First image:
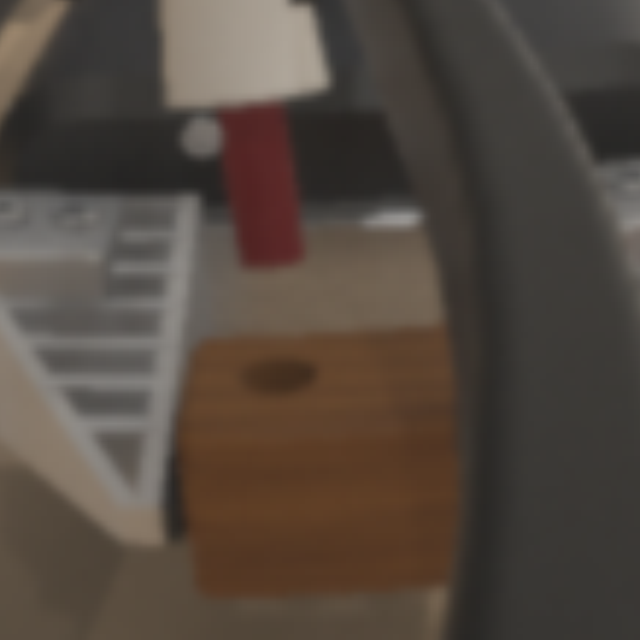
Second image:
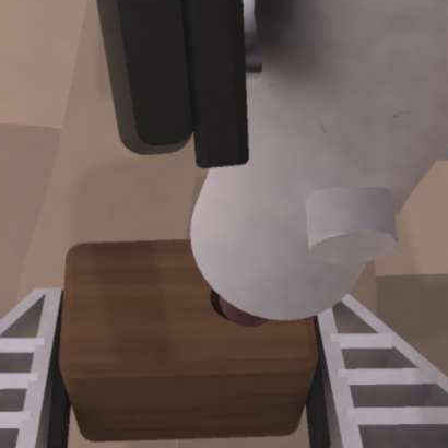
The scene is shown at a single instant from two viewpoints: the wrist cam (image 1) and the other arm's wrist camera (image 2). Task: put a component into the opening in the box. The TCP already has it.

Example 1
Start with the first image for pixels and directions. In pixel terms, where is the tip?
[273, 263]

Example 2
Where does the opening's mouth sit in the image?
[278, 375]

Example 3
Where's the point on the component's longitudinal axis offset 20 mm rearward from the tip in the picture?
[243, 66]

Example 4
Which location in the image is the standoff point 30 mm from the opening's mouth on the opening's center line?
[252, 92]

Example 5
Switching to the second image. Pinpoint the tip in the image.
[248, 299]

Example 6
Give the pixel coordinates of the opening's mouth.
[239, 297]

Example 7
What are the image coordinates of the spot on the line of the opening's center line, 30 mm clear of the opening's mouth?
[257, 109]

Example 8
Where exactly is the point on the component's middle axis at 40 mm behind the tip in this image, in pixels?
[356, 73]

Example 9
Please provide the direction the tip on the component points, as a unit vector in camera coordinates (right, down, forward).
[-0.06, 0.30, 0.95]

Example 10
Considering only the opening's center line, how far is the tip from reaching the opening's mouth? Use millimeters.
9 mm

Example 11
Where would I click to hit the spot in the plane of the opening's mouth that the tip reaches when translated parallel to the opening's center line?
[243, 343]

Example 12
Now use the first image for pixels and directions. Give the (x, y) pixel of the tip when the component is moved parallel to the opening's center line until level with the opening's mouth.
[280, 344]

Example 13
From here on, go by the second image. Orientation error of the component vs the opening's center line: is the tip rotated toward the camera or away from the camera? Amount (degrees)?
Away, 14°

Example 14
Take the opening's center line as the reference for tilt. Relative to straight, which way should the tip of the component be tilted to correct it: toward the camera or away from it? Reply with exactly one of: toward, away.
toward

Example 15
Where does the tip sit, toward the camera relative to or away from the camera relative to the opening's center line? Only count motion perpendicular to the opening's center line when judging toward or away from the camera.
Toward

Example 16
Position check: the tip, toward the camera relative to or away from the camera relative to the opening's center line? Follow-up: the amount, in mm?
Toward, 6 mm

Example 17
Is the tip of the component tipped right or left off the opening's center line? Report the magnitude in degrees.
Left, 7°

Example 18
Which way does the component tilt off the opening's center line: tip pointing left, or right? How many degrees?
Left, 7°
